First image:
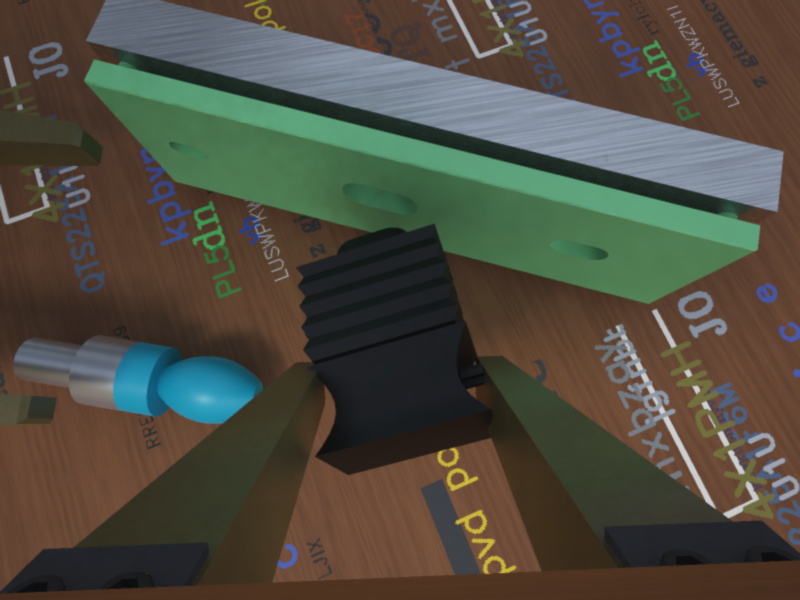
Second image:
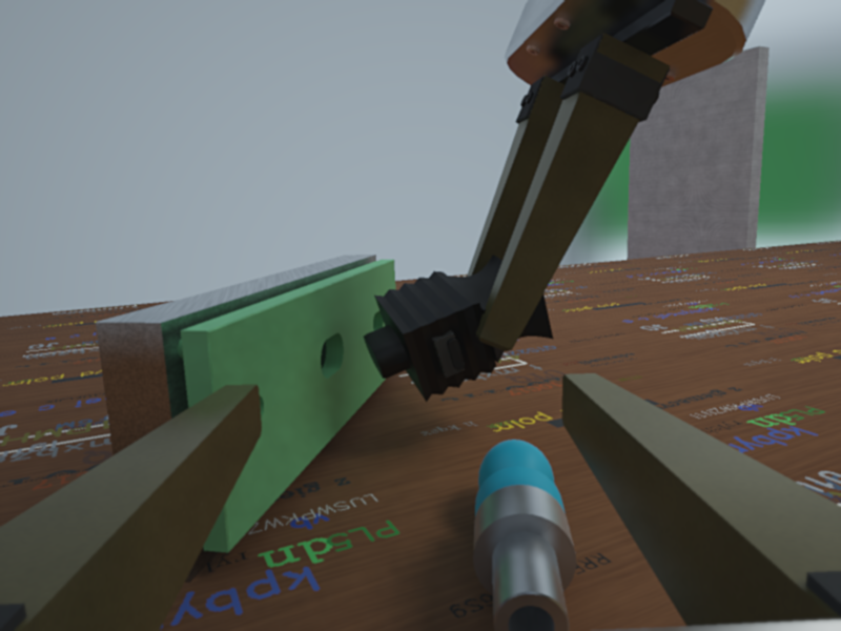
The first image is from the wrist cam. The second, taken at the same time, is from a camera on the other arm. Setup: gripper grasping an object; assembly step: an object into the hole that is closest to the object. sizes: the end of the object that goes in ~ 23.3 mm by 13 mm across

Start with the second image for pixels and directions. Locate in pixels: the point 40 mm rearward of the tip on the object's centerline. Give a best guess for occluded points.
[471, 315]

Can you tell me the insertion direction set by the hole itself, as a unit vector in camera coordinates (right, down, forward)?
[-0.98, 0.00, 0.20]

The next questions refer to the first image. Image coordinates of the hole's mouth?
[380, 199]

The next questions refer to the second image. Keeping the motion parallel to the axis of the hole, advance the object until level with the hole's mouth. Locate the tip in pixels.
[334, 356]

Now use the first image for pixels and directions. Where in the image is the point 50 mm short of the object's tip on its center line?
[404, 401]

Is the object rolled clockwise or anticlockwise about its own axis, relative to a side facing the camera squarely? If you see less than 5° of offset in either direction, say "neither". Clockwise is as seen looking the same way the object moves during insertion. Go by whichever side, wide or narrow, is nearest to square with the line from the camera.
Anticlockwise

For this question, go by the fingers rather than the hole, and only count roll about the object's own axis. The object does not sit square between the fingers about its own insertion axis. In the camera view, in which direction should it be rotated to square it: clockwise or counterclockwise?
Clockwise

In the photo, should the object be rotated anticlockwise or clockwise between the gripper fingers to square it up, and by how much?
It should be rotated 15° clockwise between the fingers.

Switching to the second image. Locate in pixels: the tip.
[372, 357]

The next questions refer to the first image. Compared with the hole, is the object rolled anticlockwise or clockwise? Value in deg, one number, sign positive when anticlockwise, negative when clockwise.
+16

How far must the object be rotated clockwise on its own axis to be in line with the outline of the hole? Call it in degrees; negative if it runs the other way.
+16

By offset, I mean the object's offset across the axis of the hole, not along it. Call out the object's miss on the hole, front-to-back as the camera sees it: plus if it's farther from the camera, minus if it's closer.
+1 mm

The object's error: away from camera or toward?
Away from the camera.

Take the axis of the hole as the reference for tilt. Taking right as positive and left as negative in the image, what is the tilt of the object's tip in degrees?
-21°

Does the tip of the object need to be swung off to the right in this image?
Yes.

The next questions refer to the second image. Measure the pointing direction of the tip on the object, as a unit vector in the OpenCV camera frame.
[-0.91, 0.38, -0.17]

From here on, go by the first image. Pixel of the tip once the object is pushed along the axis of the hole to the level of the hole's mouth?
[387, 202]

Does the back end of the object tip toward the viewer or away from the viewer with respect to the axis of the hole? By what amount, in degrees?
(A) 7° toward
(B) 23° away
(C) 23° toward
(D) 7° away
C

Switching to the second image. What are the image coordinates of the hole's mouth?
[332, 355]

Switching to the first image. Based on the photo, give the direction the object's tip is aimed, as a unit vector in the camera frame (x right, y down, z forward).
[-0.18, -0.83, 0.52]

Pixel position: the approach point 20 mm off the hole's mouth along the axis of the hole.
[362, 259]

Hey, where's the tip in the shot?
[374, 246]

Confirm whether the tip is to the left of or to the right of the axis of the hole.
Right

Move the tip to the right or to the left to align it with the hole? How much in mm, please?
Left, 2 mm

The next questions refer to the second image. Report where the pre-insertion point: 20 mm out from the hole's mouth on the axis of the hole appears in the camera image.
[385, 356]

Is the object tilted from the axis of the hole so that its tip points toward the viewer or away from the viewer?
Toward

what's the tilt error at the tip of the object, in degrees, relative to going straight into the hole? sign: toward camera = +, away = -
+21°

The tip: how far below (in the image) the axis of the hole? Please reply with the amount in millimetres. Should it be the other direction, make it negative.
0
